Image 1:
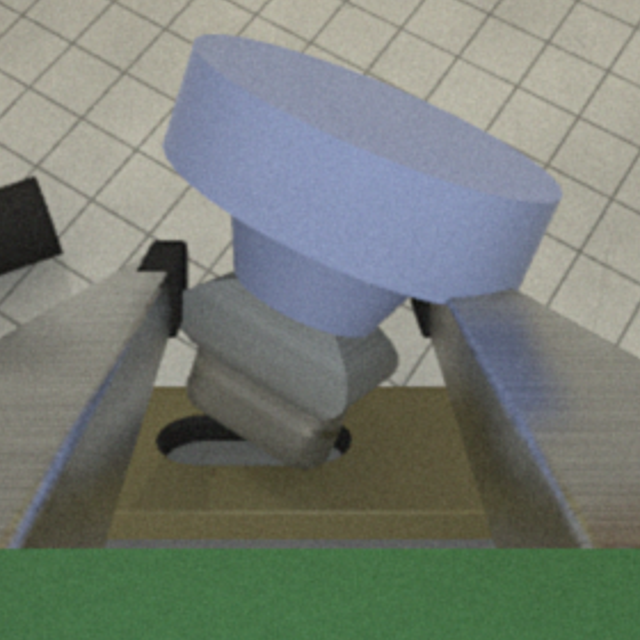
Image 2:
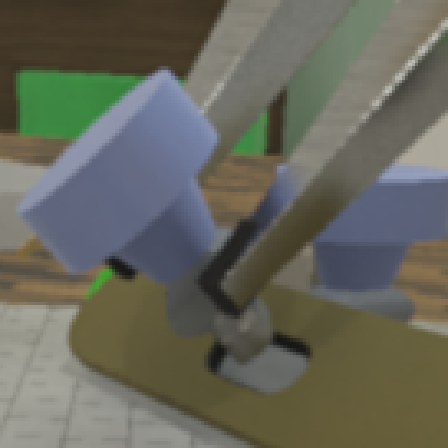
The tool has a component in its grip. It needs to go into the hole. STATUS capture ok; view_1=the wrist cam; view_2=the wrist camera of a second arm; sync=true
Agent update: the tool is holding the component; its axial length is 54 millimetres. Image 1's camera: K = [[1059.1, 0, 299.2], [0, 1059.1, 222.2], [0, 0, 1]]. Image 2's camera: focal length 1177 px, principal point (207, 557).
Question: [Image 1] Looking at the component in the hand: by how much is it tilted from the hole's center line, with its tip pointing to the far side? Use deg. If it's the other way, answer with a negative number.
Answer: 2

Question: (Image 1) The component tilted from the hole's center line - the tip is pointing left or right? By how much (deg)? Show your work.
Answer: Tip at (253, 424)
50 mm back along its center line: (362, 140)
If it were straight, that would be at (248, 119)
The difference has a component of 112.9 px right
At about 6.96 px/mm, that's 112.9 / 6.96 = 16.2 mm
Its back end leans asin(16.2 / 50) = 19° that way, so its tip points left
Answer: left, 19°

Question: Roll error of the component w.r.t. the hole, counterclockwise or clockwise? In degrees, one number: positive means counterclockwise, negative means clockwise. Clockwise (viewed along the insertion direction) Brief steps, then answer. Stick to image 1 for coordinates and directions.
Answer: Across its tip, its midline runs from (193, 385) to (318, 465)
Matched to the hole, that would run from (179, 402) to (326, 446)
So it's rolled about 29° clockwise
Answer: -29

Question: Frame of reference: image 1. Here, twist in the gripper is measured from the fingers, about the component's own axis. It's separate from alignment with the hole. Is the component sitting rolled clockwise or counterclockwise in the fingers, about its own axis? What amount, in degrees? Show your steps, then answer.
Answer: Across its tip, its midline runs from (193, 385) to (318, 465)
Square in the fingers, that would run from (179, 402) to (326, 446)
So it's rolled about 30° clockwise
Answer: clockwise, 30°

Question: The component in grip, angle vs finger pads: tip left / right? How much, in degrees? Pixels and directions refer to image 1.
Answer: left, 19°

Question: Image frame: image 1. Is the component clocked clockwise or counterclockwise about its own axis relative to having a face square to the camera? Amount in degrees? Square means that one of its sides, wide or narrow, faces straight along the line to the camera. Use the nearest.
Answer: clockwise, 21°

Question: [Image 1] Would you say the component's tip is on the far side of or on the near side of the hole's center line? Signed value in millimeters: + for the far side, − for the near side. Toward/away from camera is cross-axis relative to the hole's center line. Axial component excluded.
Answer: -2.4

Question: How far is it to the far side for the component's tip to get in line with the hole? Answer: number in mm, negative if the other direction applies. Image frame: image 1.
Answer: 2.4
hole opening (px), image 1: (254, 438)
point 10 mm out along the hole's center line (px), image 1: (253, 383)
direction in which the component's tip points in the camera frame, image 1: [-0.33, 0.88, 0.34]
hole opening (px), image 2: (256, 357)
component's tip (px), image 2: (254, 337)
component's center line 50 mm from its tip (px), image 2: (105, 157)
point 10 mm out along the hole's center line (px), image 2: (235, 326)
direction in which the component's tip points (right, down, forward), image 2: [0.64, 0.67, 0.38]
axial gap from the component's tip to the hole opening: 4.0 mm
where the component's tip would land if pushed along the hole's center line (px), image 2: (262, 349)
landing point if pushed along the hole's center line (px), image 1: (254, 446)
